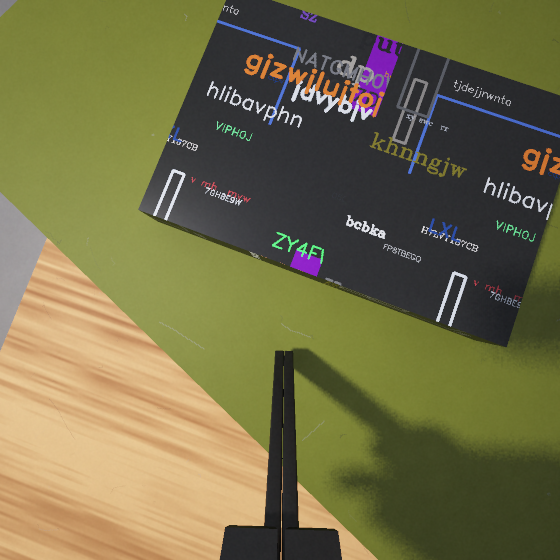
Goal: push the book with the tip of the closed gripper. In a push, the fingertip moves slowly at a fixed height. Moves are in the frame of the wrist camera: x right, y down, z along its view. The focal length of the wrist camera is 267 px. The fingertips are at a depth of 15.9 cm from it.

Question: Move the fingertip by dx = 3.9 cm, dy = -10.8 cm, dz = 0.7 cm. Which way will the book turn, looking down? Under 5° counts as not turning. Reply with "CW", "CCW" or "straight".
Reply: straight

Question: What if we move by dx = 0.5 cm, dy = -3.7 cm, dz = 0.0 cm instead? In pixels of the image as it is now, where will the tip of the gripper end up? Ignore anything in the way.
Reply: [293, 295]
